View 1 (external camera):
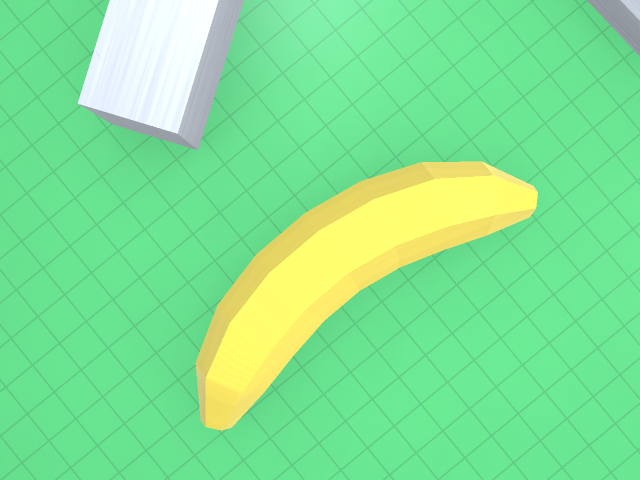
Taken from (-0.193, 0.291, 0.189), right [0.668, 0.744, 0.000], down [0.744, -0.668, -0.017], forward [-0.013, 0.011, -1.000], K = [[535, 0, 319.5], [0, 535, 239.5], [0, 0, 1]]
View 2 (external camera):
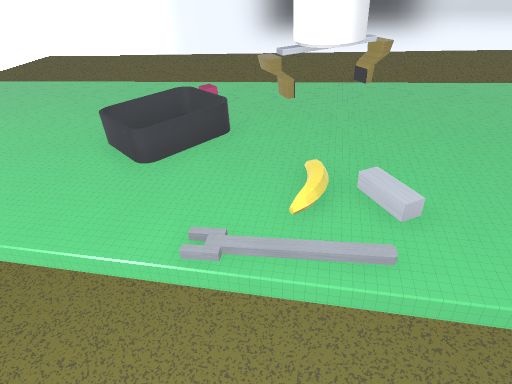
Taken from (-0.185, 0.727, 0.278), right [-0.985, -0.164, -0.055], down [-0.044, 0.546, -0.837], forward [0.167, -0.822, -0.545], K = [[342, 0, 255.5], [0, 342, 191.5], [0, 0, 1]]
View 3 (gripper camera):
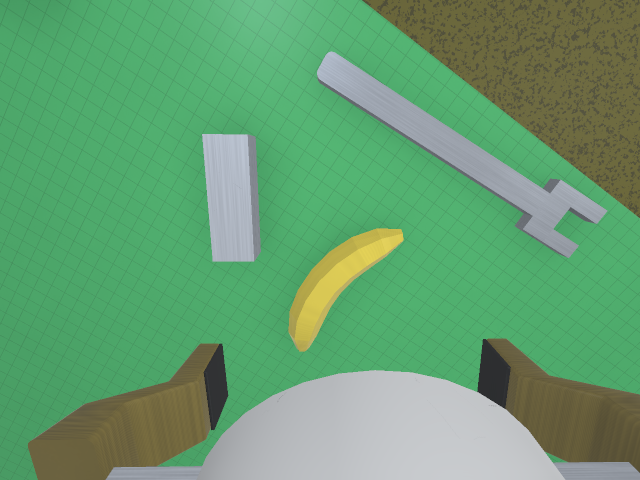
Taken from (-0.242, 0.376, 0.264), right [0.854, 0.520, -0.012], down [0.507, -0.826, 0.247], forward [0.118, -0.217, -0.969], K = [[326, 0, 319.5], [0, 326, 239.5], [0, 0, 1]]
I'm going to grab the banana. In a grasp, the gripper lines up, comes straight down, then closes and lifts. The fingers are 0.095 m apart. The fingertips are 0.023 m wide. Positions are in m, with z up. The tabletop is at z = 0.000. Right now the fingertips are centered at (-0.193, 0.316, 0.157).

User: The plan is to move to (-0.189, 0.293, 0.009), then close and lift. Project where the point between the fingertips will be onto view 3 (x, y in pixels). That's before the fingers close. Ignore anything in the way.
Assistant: (326, 279)

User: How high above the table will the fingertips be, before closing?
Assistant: 0.009 m

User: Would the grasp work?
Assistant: Yes
